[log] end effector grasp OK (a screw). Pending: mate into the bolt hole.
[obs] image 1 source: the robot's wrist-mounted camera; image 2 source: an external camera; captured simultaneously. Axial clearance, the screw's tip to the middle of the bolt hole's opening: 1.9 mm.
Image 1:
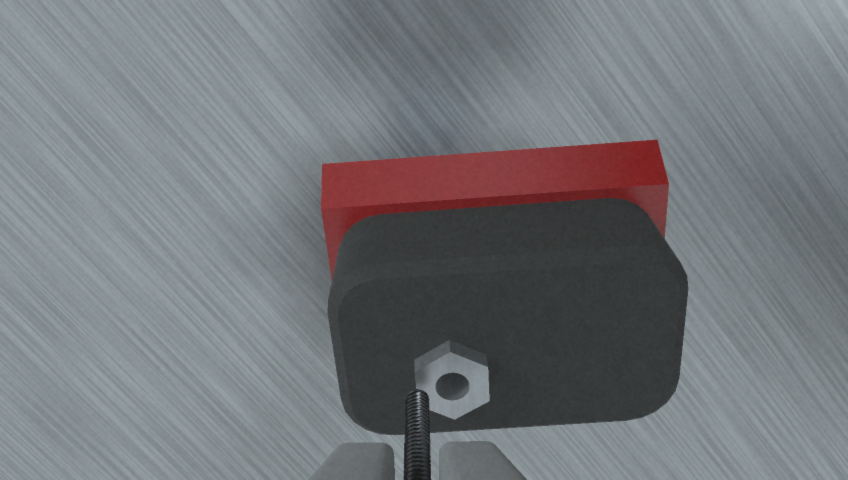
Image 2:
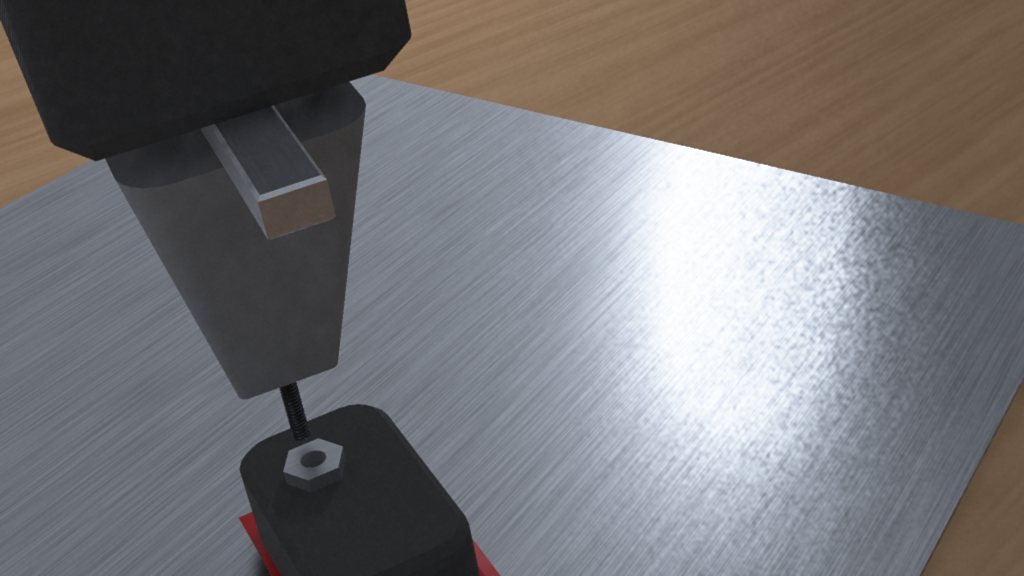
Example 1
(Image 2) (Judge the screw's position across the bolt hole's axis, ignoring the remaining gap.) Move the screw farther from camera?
No
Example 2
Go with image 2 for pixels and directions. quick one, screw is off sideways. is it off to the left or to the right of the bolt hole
to the left
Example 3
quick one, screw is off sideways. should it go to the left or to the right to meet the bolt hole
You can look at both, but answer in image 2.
to the right
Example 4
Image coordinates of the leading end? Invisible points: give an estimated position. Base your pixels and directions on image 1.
(417, 398)
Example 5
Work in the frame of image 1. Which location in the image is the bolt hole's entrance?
(452, 386)
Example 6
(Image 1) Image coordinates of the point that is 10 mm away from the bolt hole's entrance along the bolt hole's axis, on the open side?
(456, 442)
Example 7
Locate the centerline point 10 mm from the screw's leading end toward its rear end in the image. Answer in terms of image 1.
(417, 455)
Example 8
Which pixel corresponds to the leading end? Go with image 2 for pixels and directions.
(301, 435)
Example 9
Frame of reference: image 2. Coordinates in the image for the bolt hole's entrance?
(313, 459)
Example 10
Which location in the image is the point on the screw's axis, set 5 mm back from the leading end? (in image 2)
(295, 411)
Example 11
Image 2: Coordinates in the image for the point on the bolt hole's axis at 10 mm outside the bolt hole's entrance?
(299, 410)
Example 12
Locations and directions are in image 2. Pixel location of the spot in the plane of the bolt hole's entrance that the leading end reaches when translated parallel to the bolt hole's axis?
(304, 444)
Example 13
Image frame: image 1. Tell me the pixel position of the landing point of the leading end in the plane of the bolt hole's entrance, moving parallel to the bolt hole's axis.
(417, 388)
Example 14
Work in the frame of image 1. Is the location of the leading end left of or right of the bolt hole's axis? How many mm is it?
left, 4.4 mm
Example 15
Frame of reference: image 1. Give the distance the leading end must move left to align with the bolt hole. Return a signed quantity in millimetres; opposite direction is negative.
-4.4
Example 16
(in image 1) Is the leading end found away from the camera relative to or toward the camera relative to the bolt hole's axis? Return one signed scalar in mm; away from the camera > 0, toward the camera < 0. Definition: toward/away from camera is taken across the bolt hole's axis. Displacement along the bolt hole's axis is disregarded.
0.1
